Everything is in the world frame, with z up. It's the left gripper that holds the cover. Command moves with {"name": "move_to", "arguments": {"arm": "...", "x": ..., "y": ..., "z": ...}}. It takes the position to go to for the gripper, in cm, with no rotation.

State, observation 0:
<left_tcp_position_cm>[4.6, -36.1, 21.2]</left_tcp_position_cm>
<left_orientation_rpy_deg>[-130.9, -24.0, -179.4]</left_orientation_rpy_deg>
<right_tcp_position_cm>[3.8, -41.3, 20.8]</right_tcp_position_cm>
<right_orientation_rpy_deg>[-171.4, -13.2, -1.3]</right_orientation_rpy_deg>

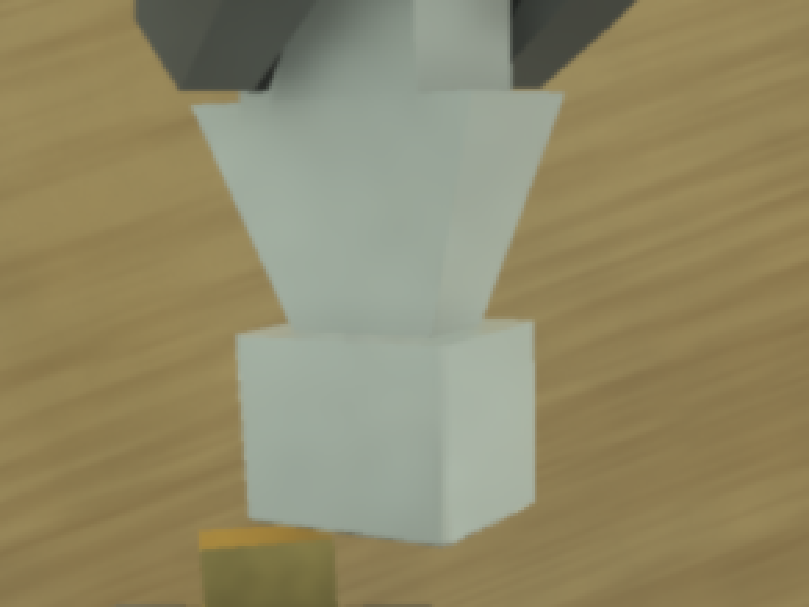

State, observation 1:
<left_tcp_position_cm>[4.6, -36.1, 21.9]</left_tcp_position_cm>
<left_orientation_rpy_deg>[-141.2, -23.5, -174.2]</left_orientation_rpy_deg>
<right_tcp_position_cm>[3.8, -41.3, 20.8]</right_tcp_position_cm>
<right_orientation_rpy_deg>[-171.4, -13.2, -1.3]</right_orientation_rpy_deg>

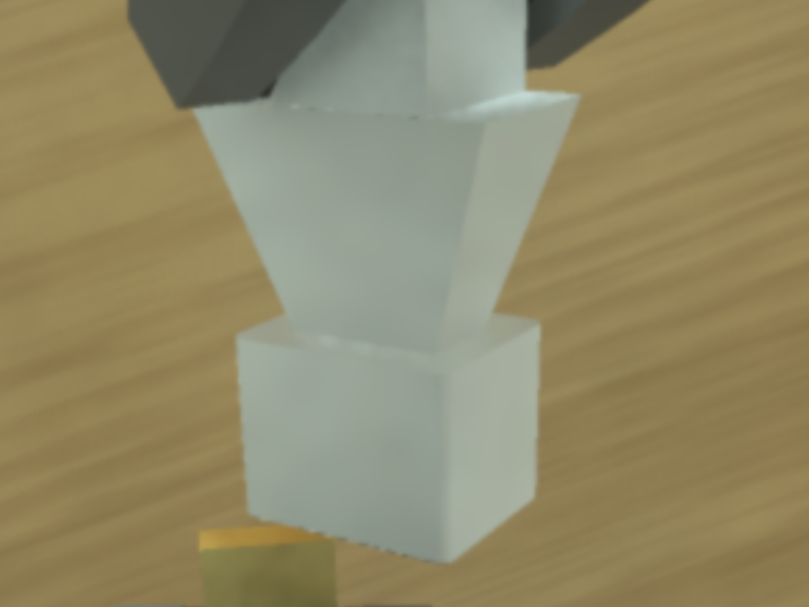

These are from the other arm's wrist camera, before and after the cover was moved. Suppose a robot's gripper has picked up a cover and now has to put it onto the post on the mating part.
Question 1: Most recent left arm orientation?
[-141.2, -23.5, -174.2]

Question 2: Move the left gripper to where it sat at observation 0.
{"name": "move_to", "arguments": {"arm": "left", "x": 4.6, "y": -36.1, "z": 21.2}}

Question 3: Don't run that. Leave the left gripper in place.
{"name": "move_to", "arguments": {"arm": "left", "x": 4.6, "y": -36.1, "z": 21.9}}
